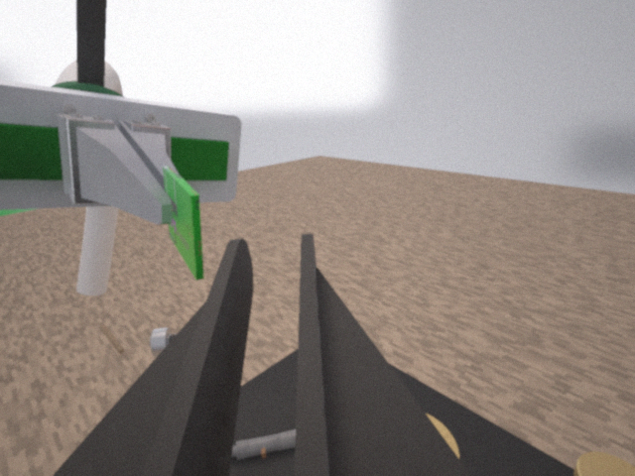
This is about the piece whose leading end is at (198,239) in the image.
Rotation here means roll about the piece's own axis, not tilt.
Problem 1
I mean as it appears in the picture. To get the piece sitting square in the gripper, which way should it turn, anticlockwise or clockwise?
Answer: clockwise
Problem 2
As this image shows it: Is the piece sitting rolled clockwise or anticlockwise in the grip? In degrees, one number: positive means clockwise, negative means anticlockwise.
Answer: -6
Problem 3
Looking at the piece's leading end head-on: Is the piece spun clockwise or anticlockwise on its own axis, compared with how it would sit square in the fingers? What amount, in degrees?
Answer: anticlockwise, 6°
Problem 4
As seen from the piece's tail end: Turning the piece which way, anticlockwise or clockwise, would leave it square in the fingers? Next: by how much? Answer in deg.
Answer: anticlockwise, 6°
